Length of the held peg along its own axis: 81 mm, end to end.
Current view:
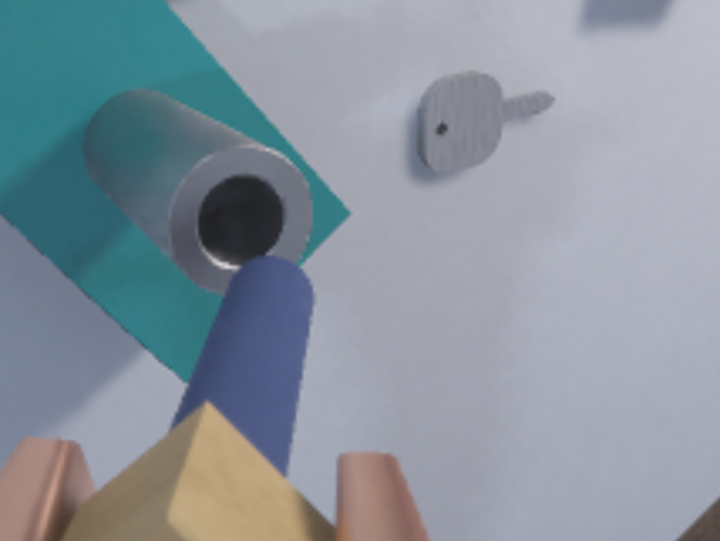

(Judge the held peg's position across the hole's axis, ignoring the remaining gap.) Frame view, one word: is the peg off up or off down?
down
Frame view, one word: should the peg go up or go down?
up
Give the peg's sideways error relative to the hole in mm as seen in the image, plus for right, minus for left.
-0.8 mm
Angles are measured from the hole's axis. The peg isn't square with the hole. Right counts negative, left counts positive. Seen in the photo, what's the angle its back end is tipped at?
27°
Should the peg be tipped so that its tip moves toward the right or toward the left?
Its tip should move toward the left.
